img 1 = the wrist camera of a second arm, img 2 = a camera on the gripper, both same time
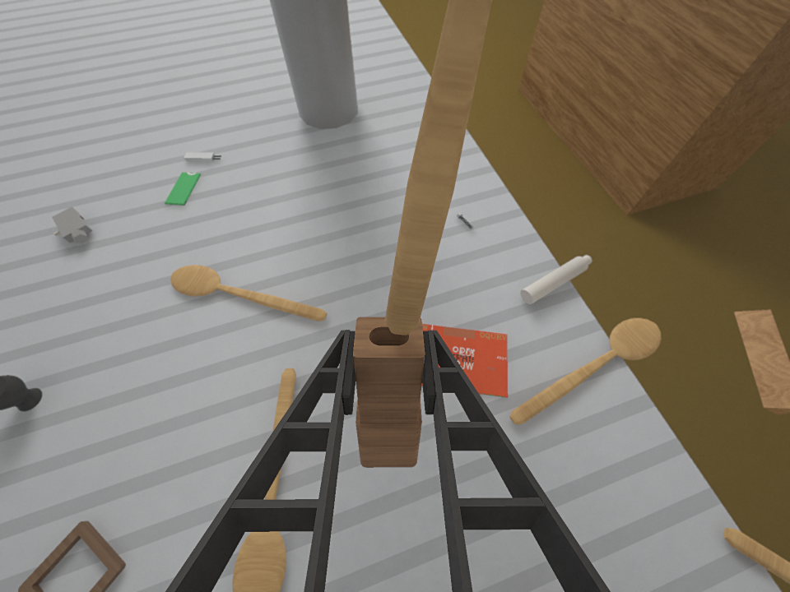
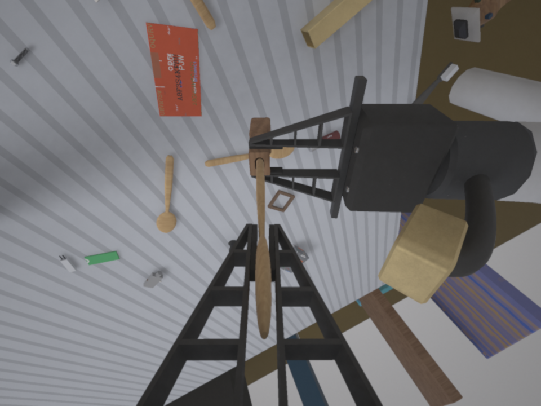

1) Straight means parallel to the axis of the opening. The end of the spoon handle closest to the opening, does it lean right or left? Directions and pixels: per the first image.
It leans left.

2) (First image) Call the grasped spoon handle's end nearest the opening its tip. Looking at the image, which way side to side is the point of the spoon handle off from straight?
Left

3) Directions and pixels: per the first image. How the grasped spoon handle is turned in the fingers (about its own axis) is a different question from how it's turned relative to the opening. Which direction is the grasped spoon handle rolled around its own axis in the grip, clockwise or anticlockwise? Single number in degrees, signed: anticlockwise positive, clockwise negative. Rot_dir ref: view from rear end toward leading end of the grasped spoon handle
0
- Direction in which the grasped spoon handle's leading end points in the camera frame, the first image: [-0.13, 0.72, 0.68]

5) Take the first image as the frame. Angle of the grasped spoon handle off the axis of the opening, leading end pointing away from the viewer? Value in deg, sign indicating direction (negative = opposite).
+2

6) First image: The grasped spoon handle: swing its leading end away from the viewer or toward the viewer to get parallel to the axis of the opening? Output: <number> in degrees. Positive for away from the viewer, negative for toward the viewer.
-2
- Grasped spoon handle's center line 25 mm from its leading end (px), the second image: [260, 177]

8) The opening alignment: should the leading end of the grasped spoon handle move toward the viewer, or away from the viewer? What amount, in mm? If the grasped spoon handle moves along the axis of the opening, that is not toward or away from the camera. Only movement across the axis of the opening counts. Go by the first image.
0.4 mm away
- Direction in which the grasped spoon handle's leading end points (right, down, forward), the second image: [-0.05, -0.54, 0.84]
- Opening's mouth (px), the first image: [389, 336]
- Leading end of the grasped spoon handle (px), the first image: [399, 330]
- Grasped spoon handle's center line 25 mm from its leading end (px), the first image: [414, 263]
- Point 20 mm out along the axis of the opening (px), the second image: [259, 178]
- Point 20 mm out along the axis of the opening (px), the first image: [389, 284]
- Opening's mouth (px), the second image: [259, 164]
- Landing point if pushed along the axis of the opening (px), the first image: [399, 337]
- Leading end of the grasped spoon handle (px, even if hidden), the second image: [259, 162]
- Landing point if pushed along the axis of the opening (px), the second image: [259, 160]

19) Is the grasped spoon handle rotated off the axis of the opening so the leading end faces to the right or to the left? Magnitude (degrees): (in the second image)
2 degrees left

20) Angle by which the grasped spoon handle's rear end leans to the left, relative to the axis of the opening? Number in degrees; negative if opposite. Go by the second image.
-2

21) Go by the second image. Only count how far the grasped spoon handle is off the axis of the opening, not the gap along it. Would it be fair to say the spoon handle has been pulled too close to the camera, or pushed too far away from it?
pulled

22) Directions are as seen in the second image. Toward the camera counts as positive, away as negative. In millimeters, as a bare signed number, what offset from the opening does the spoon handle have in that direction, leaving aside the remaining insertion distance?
3.2
